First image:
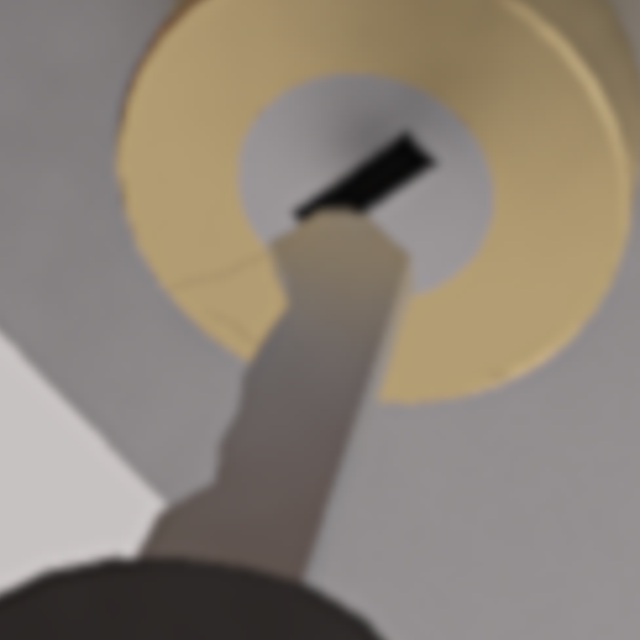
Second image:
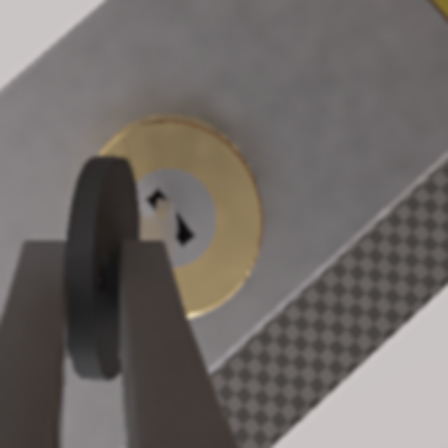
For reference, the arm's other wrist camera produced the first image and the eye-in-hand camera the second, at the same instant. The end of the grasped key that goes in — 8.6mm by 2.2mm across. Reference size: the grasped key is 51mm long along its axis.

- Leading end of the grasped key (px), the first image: (347, 228)
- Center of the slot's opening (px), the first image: (363, 188)
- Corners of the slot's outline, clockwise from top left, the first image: (289, 212), (407, 128), (440, 163), (321, 246)
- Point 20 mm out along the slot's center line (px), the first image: (291, 377)
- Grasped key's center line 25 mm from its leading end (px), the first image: (227, 560)
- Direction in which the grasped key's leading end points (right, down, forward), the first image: [0.34, -0.60, 0.72]
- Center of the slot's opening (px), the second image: (170, 217)
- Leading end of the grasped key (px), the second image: (169, 222)
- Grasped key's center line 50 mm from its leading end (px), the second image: (80, 278)
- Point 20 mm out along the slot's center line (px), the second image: (168, 244)
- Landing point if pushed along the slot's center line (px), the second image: (169, 216)
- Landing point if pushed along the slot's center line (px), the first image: (362, 189)

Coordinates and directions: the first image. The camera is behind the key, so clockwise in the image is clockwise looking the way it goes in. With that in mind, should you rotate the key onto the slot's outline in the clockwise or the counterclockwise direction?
Rotate it in the counterclockwise direction.

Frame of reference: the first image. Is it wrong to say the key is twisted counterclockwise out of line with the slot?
Yes

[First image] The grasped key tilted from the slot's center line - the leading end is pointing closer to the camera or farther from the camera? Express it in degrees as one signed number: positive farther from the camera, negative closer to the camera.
-11.1

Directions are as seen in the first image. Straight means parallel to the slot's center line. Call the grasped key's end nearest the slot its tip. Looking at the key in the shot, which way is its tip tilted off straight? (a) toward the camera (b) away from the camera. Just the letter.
a
